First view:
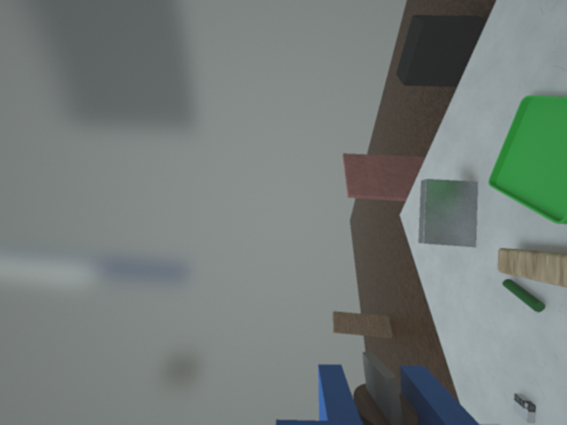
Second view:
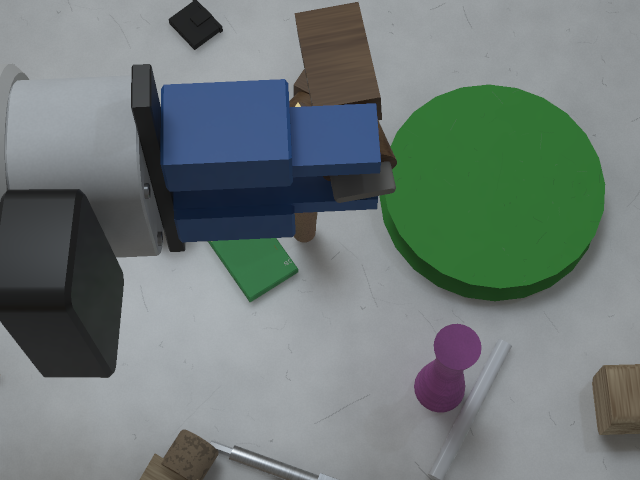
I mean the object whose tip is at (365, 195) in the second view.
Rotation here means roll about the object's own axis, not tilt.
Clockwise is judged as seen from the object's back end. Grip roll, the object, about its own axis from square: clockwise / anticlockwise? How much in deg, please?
Clockwise, 4°
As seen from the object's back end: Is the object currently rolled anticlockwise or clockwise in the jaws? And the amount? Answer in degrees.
Clockwise, 4°
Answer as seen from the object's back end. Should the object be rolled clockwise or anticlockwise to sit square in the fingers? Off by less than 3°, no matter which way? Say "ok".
Anticlockwise
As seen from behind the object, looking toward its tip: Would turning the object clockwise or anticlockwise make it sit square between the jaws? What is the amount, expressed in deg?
Anticlockwise, 4°
